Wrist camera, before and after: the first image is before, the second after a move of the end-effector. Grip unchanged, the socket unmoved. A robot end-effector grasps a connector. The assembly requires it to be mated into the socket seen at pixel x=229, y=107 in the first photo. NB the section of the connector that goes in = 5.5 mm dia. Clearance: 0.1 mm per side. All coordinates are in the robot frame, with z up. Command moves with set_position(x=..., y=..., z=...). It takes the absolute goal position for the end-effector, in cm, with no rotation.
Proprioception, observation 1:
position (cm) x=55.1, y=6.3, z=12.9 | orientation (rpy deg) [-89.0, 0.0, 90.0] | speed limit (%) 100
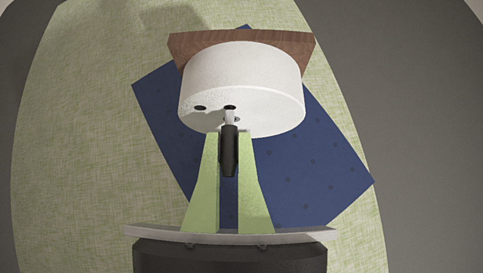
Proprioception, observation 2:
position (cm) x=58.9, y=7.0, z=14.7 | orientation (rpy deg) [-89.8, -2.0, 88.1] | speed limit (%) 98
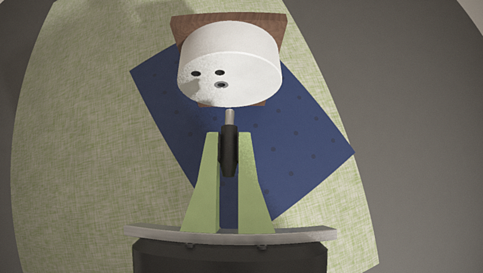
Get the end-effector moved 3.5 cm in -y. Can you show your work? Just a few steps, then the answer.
Now at x=58.9, y=7.0, z=14.7
Move by x=0.0, y=-3.5, z=0.0
x: 58.9 + 0.0 = 58.9
y: 7.0 - 3.5 = 3.5
z: 14.7 + 0.0 = 14.7
Answer: set_position(x=58.9, y=3.5, z=14.7)

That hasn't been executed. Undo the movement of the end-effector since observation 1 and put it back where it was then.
set_position(x=55.1, y=6.3, z=12.9)
